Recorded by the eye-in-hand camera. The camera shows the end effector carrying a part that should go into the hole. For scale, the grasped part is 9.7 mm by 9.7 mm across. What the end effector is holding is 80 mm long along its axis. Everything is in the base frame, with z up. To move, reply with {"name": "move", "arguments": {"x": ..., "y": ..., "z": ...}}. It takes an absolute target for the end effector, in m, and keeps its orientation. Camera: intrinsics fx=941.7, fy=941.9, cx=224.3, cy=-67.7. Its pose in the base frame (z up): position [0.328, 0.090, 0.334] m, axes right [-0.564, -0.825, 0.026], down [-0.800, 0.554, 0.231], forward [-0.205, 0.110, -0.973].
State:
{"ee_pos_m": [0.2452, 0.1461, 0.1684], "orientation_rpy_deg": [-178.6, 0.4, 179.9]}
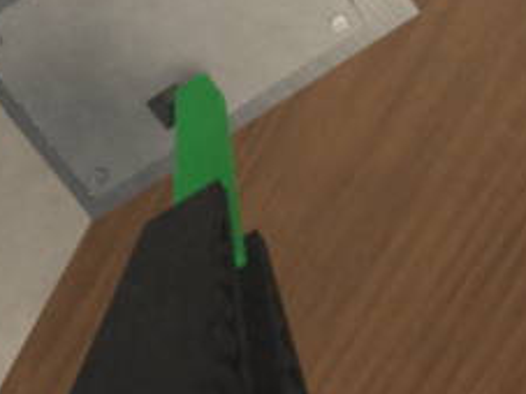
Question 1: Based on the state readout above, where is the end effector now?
[0.2452, 0.1461, 0.1684]
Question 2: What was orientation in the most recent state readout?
[-178.6, 0.4, 179.9]
